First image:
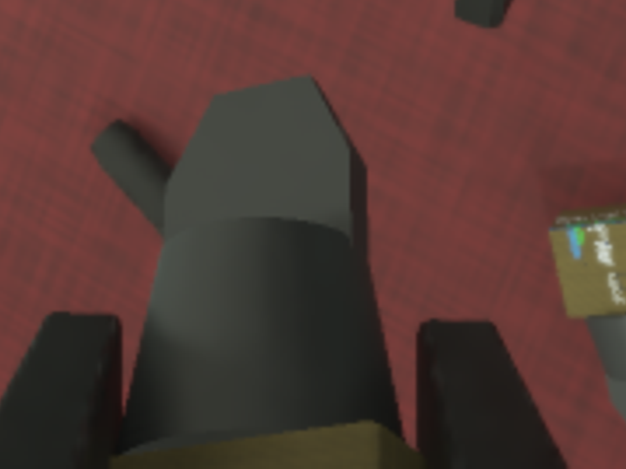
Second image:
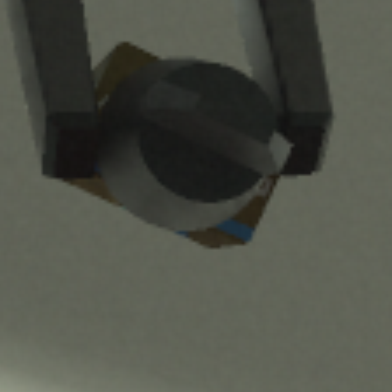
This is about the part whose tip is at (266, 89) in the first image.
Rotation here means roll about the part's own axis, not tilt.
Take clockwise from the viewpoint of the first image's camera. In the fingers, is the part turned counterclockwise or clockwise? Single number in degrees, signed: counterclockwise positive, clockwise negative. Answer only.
26.3
